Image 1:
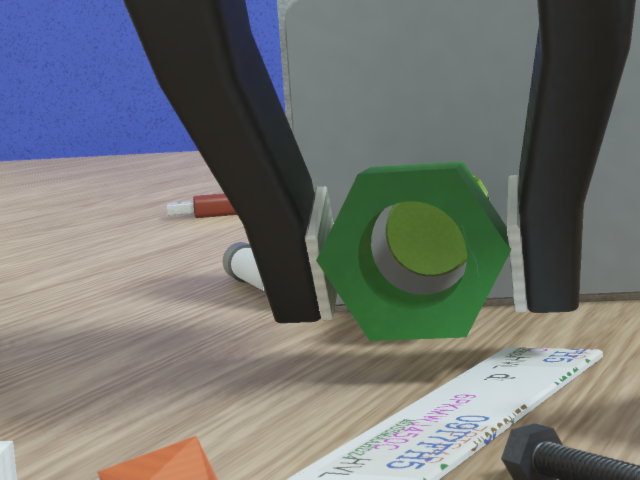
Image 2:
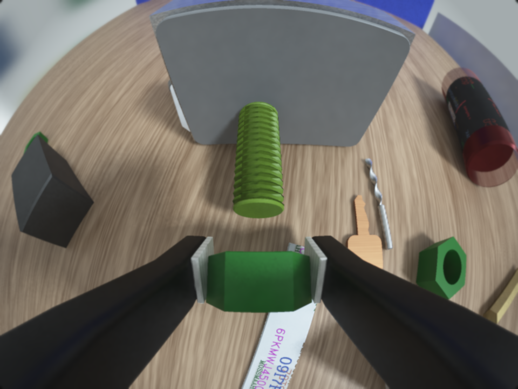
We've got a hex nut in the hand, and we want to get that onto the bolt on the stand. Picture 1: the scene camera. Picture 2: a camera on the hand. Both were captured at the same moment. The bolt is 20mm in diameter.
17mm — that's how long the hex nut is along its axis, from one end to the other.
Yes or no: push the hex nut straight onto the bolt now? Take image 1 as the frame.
Yes. It's lined up and straight, so slide it straight on.
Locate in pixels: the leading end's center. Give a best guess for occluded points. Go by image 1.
[422, 243]
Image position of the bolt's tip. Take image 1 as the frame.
[430, 232]
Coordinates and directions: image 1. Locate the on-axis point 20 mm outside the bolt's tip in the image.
[419, 245]
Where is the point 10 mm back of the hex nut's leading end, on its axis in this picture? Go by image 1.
[416, 250]
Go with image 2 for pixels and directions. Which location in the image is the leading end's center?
[259, 257]
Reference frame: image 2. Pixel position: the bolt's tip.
[258, 211]
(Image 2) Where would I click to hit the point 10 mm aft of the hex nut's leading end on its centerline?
[259, 285]
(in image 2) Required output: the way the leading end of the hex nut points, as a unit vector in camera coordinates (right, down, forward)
[0.00, -0.91, 0.40]
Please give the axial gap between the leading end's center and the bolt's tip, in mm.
17.1
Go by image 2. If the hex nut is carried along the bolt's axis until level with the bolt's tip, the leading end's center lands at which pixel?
[259, 211]
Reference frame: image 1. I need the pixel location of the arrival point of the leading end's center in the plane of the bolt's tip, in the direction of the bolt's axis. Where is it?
[430, 233]
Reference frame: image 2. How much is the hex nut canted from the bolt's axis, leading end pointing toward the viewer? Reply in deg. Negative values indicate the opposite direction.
0
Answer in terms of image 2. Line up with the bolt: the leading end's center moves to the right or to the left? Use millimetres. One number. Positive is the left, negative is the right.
0.2
